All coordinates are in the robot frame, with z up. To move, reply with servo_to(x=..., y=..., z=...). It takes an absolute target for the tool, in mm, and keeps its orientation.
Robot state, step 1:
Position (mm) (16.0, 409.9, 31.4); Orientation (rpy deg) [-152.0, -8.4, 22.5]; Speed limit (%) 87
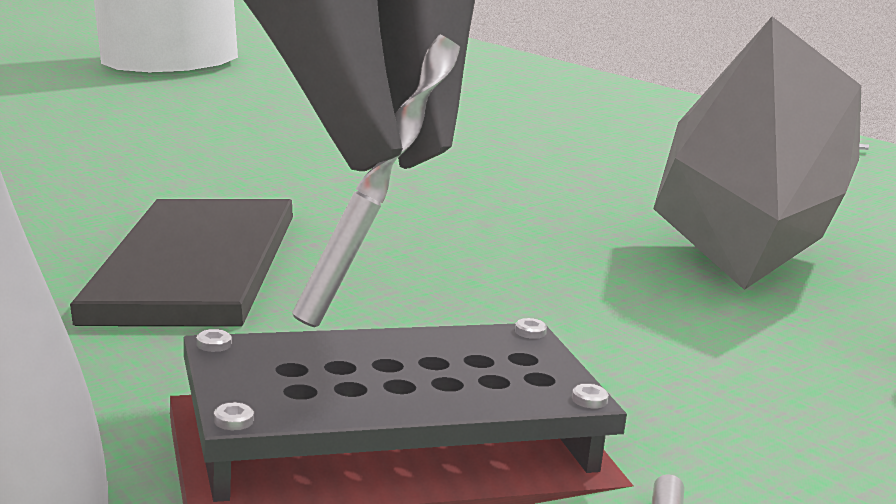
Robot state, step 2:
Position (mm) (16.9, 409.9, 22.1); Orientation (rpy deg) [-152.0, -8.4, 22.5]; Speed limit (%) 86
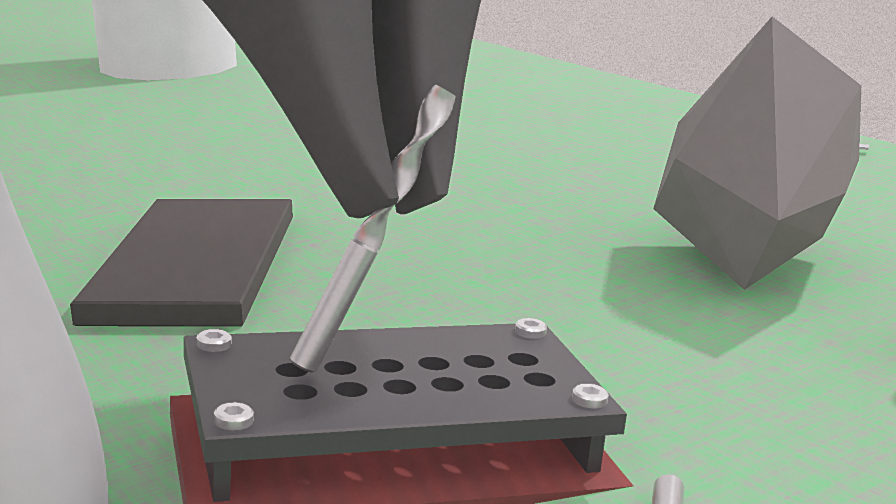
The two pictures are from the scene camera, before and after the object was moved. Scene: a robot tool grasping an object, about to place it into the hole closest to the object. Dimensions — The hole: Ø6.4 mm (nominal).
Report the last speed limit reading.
86%

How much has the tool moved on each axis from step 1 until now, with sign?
(0.9, 0.0, -9.3)

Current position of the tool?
(16.9, 409.9, 22.1)
